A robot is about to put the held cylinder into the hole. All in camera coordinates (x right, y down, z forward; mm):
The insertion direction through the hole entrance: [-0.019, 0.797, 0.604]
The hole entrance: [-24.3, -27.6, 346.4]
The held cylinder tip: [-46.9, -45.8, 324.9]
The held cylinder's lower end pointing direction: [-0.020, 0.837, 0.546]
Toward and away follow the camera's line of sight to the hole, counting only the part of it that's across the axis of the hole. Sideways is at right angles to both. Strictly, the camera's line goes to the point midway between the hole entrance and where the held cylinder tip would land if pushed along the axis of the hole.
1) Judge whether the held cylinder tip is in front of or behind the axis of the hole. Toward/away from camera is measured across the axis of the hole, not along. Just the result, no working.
In front
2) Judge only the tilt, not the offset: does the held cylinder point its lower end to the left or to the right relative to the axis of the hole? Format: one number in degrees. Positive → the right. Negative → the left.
-1
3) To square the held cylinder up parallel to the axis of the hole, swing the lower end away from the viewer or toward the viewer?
Away
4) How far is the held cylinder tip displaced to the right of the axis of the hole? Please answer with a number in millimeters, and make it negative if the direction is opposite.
-23.7
